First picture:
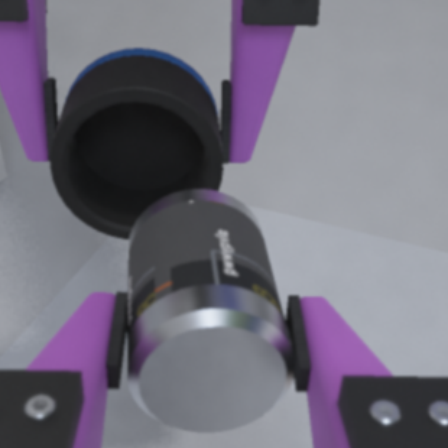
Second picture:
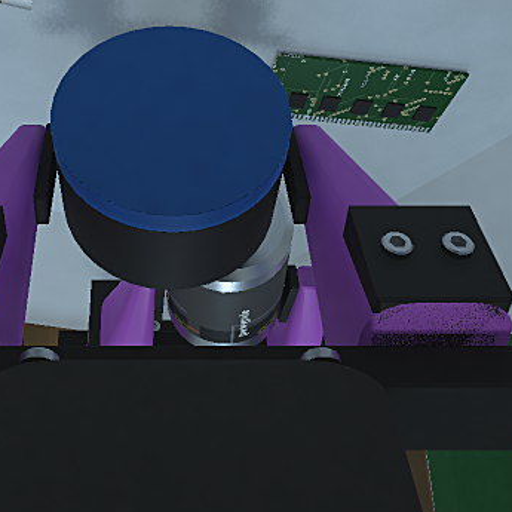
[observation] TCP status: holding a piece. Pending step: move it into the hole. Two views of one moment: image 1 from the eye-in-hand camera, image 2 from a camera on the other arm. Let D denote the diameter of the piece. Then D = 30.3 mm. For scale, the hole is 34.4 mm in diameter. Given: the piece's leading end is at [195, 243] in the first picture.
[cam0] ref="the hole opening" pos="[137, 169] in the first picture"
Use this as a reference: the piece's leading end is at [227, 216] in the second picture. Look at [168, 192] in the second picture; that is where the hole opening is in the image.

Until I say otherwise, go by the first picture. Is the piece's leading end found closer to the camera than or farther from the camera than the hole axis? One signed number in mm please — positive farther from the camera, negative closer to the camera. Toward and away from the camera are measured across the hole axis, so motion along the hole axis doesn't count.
7

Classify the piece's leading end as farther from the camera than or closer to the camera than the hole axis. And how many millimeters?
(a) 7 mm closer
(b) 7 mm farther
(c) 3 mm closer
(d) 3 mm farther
b

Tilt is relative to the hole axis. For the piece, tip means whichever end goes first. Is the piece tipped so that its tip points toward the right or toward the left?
Its tip points toward the left.
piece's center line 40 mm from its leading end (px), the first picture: [210, 366]
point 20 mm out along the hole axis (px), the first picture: [133, 213]
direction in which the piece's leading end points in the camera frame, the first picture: [-0.08, -0.58, 0.81]
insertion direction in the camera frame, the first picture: [-0.03, -0.58, 0.81]
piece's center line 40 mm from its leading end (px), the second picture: [222, 294]
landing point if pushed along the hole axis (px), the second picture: [235, 163]
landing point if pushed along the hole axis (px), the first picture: [193, 195]

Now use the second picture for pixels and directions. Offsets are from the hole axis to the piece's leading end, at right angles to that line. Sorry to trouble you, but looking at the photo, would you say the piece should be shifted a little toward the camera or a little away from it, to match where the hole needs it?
toward

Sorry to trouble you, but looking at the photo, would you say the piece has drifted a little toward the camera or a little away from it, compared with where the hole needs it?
away

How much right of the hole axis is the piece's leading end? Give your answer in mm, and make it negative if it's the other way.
13

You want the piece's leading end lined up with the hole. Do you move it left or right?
left
